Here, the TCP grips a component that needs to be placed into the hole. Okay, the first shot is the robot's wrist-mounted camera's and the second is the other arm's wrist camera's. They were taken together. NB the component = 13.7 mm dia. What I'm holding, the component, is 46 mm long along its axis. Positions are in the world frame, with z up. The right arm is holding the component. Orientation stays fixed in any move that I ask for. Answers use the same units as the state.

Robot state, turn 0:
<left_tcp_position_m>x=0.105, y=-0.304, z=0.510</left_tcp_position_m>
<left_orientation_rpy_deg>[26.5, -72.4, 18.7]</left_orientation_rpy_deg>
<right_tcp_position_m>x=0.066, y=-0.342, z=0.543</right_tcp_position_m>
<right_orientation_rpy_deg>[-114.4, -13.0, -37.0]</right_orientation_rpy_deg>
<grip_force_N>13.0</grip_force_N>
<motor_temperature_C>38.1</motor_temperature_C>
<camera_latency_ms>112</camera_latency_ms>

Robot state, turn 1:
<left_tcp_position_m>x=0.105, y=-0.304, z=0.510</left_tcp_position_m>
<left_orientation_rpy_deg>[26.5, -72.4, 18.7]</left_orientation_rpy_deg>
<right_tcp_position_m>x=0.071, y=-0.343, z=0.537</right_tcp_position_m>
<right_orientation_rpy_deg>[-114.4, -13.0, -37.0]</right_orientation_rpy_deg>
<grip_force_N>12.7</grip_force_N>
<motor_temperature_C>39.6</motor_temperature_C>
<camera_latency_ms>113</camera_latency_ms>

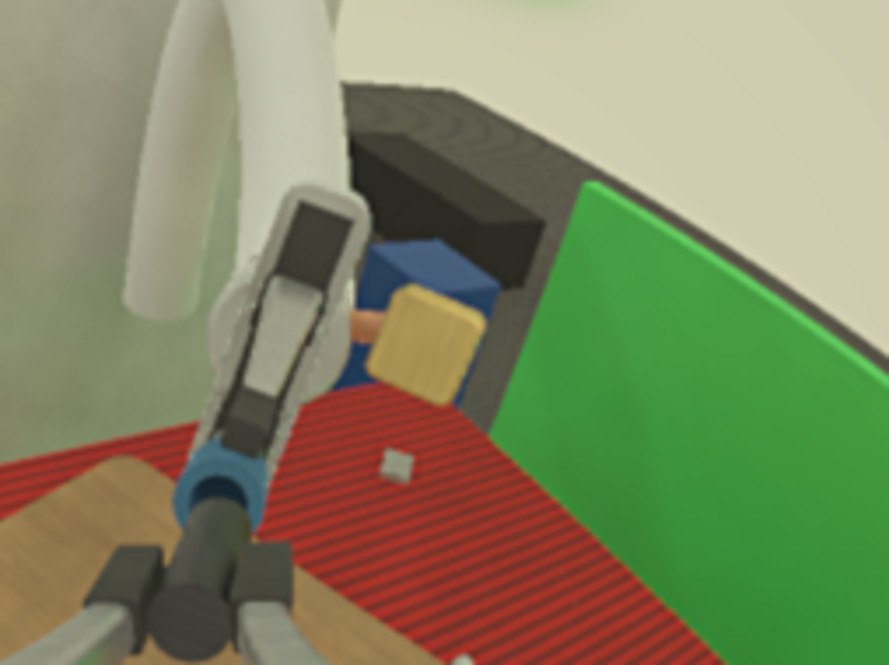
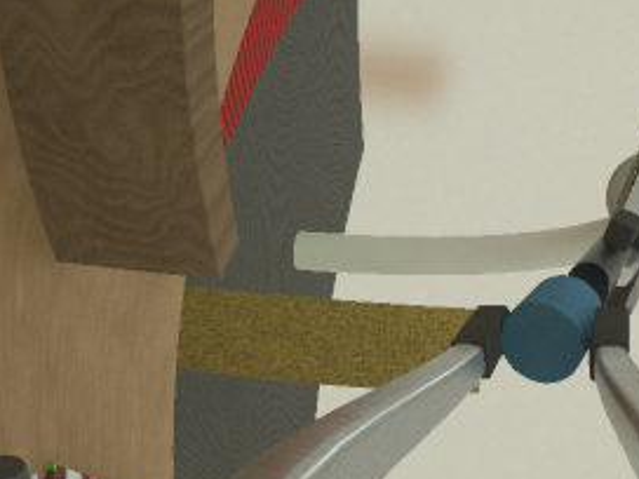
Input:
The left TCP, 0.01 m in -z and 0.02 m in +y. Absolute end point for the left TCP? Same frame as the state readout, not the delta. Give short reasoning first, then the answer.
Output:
Now at x=0.105, y=-0.304, z=0.510
Move by x=0.000, y=0.020, z=-0.010
x: 0.105 + 0.000 = 0.105
y: -0.304 + 0.020 = -0.284
z: 0.510 - 0.010 = 0.500
Answer: x=0.105, y=-0.284, z=0.500

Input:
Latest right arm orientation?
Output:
[-114.4, -13.0, -37.0]
